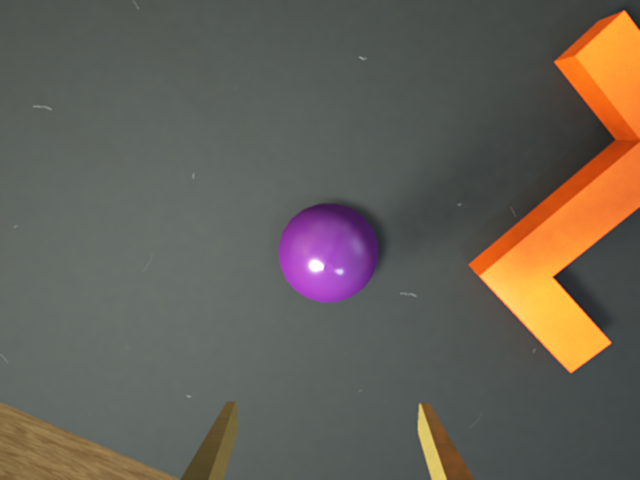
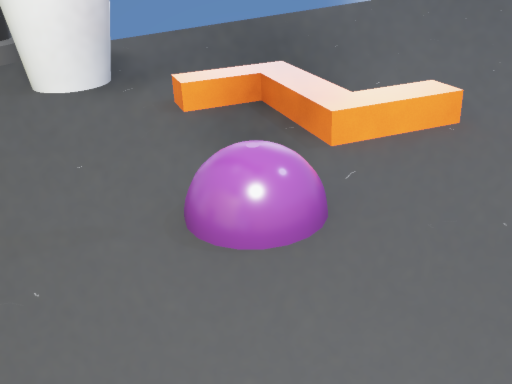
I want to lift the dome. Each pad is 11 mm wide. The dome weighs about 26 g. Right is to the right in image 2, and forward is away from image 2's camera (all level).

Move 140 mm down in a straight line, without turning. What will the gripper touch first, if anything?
The table
